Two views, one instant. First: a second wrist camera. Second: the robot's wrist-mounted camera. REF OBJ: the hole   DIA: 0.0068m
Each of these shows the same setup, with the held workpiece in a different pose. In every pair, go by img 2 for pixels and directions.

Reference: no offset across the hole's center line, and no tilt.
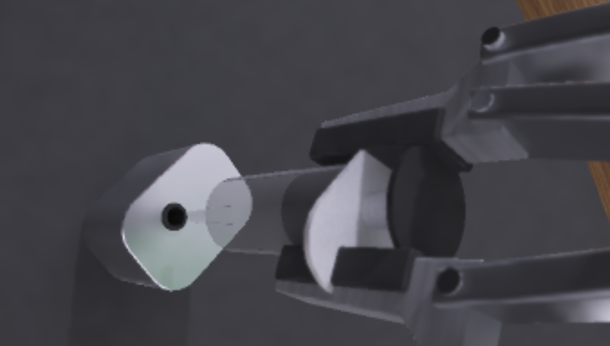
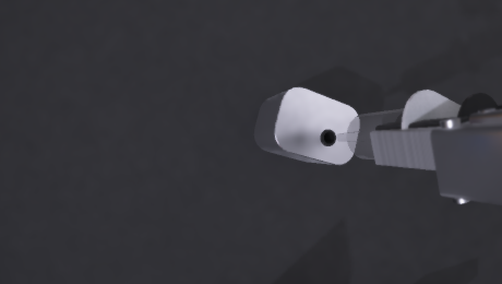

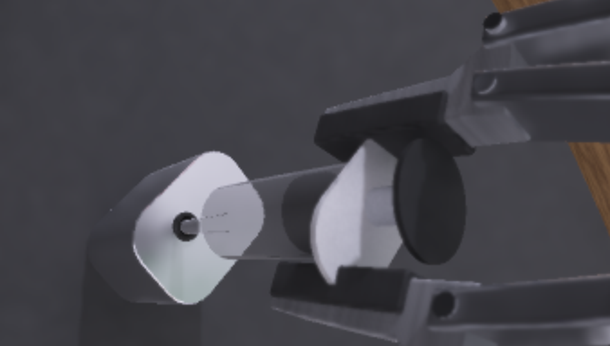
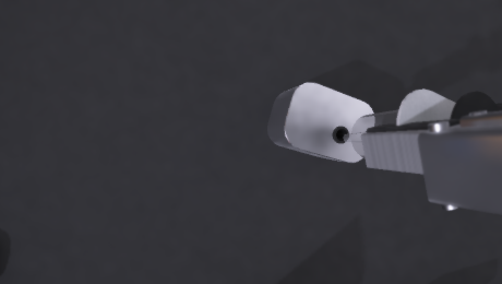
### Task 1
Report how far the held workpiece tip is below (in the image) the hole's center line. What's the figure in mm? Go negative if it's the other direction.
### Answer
1.6
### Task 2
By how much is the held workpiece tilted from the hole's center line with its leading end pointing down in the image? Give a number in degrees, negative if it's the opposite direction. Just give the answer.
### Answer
3
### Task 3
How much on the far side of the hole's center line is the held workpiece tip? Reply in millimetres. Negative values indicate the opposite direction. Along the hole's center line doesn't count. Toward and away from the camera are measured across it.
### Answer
1.8
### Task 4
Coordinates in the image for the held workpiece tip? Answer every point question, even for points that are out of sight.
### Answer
(346, 138)
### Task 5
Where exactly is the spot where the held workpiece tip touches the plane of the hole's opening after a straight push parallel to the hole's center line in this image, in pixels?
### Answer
(344, 138)

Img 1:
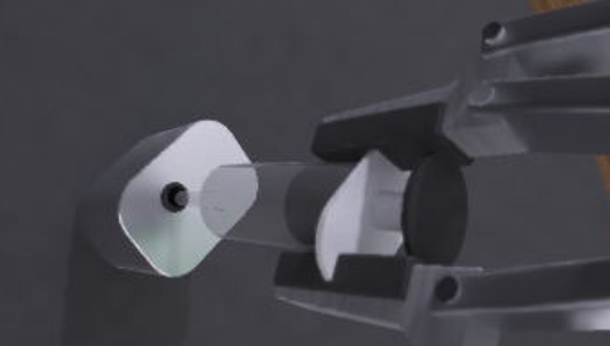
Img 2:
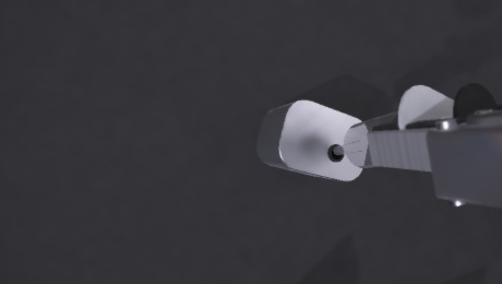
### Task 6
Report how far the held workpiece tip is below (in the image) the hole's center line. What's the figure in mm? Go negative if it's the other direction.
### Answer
-1.3
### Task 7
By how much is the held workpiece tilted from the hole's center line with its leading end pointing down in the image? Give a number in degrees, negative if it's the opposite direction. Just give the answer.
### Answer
7
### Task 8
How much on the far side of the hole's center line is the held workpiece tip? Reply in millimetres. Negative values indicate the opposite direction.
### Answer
-0.5
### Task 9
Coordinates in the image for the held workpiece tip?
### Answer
(336, 150)
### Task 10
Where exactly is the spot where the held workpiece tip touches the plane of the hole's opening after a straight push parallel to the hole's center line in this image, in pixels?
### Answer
(336, 150)
